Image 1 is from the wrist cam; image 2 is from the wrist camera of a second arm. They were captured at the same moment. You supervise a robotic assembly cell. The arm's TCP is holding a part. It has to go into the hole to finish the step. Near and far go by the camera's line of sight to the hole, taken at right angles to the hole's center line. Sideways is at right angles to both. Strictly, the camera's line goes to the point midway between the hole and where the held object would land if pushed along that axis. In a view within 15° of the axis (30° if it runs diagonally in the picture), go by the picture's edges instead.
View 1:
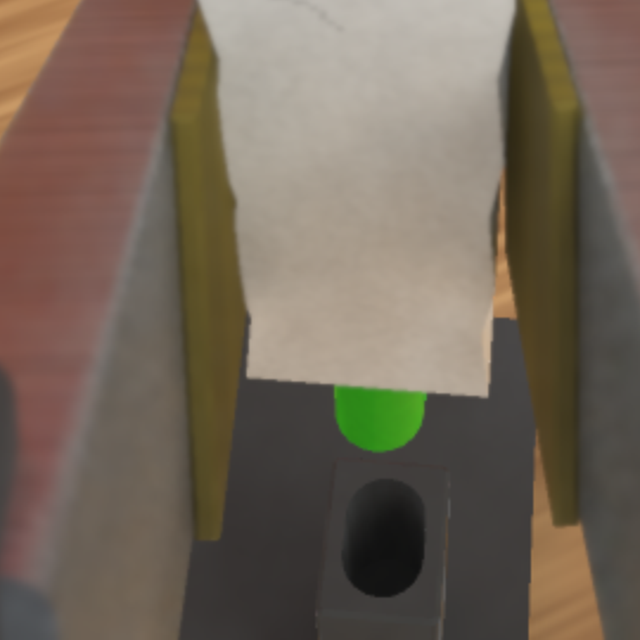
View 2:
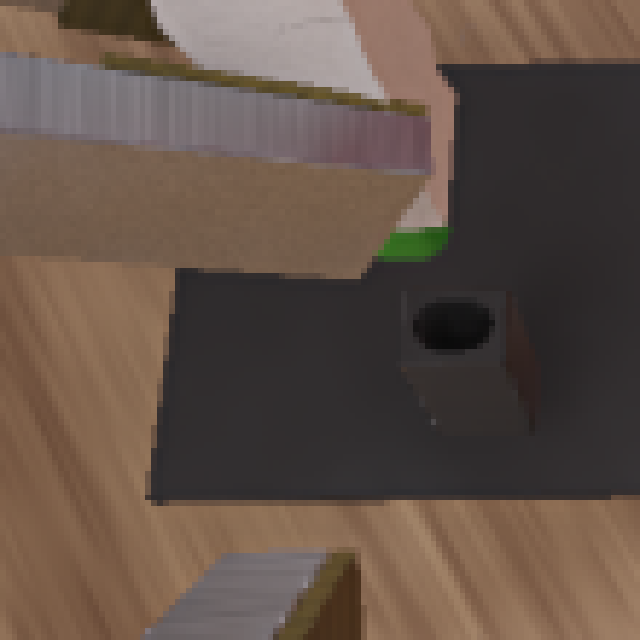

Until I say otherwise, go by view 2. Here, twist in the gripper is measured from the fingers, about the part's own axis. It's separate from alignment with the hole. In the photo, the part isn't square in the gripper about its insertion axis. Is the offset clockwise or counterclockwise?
Clockwise
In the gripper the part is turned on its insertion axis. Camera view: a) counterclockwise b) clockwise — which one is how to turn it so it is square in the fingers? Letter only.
a
